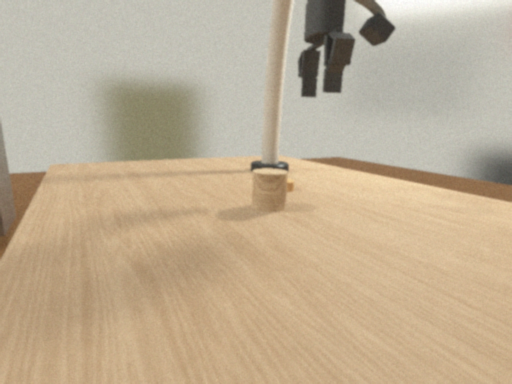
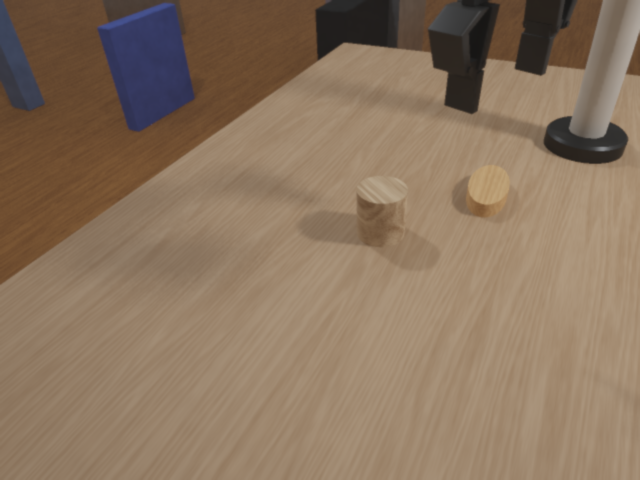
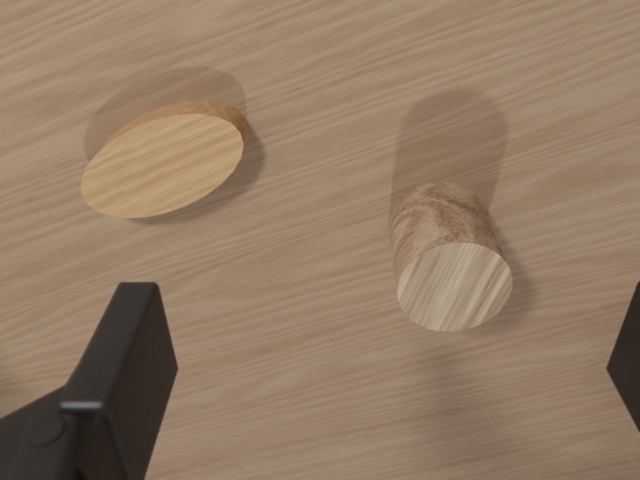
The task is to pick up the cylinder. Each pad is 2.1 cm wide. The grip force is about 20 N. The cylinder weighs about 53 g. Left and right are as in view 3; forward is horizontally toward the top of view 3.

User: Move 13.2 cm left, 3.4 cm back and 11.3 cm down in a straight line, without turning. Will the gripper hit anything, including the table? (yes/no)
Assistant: no
